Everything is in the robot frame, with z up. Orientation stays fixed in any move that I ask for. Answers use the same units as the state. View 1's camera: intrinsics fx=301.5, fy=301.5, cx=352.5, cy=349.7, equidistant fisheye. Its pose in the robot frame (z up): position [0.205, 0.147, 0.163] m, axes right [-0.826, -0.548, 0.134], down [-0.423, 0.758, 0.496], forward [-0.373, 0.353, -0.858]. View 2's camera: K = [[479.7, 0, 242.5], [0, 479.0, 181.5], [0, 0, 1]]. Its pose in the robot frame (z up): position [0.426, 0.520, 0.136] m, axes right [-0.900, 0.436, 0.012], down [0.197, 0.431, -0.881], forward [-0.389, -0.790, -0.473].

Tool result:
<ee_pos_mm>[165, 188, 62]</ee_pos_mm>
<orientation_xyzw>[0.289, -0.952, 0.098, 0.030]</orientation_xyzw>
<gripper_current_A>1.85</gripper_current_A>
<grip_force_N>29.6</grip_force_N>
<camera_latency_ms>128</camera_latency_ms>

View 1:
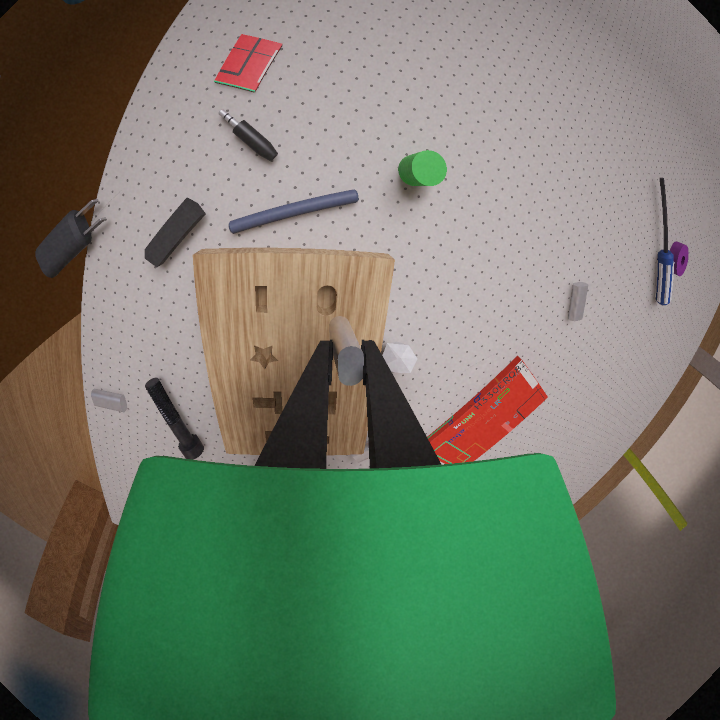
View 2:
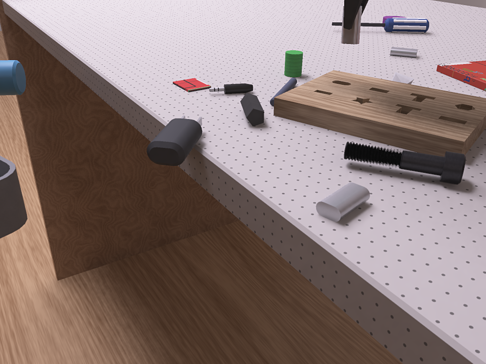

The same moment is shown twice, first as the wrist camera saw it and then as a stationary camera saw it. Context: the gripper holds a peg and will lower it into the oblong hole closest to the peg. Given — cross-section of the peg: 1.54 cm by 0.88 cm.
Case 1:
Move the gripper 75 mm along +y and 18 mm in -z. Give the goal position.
[165, 263, 44]
